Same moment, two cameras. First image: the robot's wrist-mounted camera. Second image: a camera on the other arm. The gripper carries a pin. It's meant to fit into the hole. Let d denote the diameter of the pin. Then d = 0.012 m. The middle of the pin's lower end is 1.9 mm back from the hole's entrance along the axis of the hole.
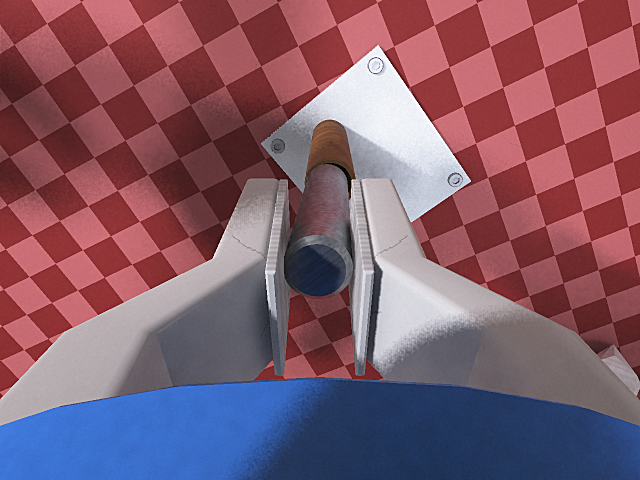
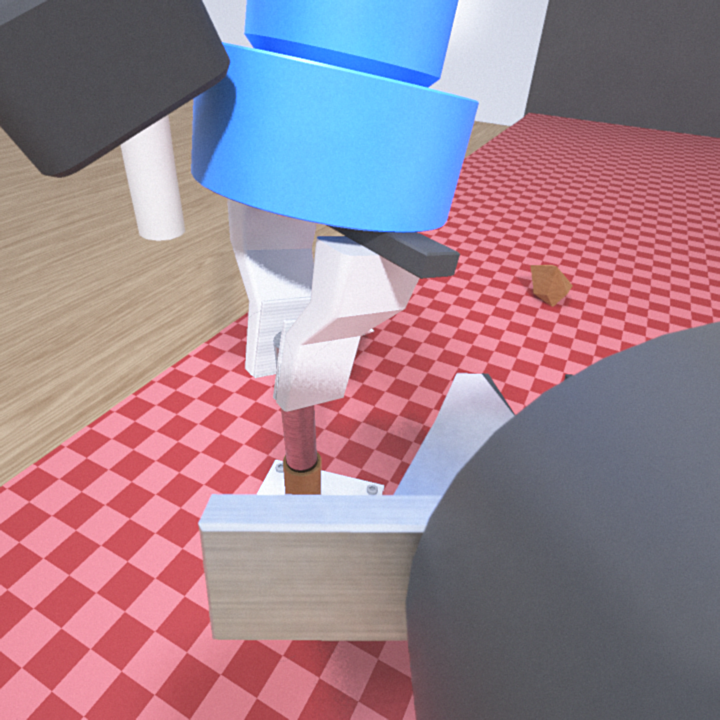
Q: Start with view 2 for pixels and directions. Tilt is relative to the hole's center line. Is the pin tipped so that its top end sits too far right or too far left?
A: left
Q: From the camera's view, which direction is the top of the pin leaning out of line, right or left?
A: Left
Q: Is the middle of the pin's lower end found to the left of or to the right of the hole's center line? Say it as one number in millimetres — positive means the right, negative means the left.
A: -0.1
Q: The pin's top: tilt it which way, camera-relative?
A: Away from the camera.
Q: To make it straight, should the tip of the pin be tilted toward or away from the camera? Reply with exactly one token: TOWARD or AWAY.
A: TOWARD
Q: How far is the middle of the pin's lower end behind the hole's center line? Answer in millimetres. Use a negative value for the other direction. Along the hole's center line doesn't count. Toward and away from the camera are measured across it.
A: -1.2
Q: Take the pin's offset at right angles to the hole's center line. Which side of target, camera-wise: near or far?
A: Near.
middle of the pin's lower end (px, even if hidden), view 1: (327, 183)
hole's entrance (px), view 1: (330, 184)
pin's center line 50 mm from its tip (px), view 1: (319, 248)
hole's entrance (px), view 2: (302, 460)
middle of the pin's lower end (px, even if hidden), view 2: (301, 459)
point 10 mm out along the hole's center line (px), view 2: (301, 442)
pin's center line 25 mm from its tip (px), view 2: (298, 414)
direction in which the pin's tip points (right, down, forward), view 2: [-0.02, 0.78, 0.63]
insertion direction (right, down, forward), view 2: [-0.05, 0.81, 0.59]
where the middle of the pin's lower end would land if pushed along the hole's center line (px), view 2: (301, 462)
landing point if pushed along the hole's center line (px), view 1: (327, 181)
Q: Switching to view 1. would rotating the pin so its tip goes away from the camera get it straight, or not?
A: no
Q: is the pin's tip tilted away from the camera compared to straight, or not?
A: yes
